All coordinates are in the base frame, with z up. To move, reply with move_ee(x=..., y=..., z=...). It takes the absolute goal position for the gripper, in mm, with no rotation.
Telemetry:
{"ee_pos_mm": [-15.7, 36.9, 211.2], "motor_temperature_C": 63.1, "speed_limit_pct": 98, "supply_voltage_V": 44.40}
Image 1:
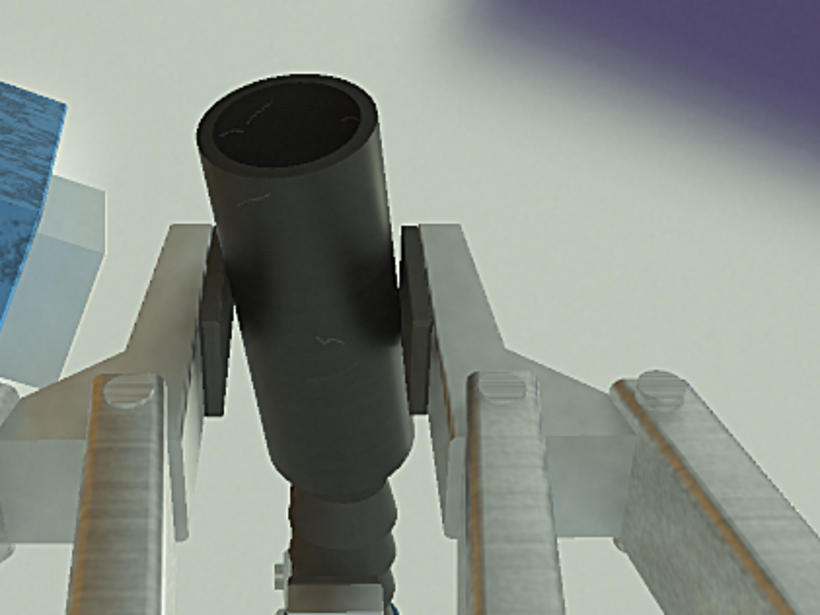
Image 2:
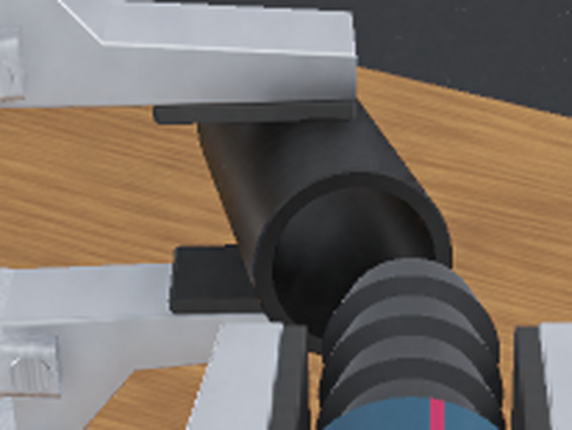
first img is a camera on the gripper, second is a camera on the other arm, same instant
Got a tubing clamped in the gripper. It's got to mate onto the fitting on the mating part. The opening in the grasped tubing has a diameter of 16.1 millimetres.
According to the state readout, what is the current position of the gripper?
[-15.7, 36.9, 211.2]
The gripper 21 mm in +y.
move_ee(x=-15.7, y=57.9, z=211.2)
